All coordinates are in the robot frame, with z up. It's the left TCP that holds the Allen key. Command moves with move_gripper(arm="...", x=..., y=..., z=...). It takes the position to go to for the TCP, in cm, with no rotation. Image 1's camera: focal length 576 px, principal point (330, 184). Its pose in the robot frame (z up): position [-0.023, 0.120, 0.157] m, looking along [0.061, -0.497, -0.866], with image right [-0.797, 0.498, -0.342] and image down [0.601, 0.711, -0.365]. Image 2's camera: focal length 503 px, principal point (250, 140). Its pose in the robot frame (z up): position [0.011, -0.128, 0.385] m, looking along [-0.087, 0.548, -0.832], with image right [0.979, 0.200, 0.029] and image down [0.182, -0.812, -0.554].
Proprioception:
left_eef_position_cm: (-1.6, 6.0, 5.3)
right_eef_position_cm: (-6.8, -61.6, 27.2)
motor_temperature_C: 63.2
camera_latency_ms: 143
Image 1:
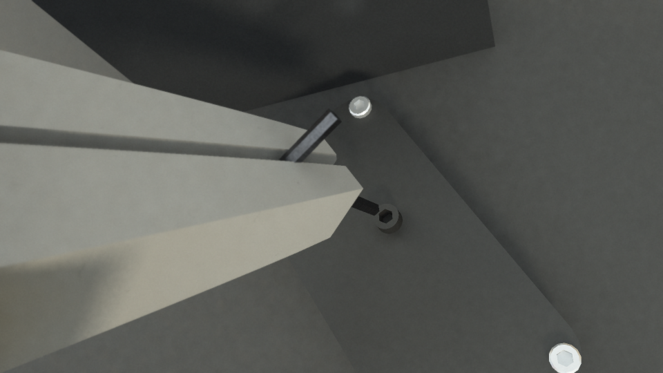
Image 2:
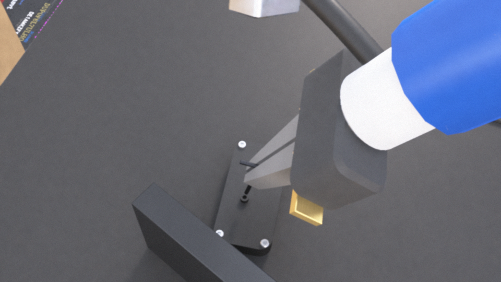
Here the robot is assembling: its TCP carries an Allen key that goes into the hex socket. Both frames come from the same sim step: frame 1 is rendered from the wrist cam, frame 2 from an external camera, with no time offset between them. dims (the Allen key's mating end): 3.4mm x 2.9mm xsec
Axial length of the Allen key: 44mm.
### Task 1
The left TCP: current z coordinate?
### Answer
5.3
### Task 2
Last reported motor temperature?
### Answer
63.2 C
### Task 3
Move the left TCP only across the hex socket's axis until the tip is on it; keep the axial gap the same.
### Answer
move_gripper(arm="left", x=-1.7, y=6.0, z=5.3)
